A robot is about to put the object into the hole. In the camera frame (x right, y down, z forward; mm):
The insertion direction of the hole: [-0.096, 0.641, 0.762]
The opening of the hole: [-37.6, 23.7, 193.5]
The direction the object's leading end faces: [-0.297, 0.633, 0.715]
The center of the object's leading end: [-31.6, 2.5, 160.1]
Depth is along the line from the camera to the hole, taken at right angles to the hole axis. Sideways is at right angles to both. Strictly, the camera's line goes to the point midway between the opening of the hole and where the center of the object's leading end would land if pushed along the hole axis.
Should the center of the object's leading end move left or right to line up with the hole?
left
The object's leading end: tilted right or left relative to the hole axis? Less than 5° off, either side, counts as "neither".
left
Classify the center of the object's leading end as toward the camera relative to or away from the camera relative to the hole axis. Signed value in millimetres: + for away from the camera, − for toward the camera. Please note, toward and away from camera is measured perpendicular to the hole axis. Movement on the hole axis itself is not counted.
-5.6
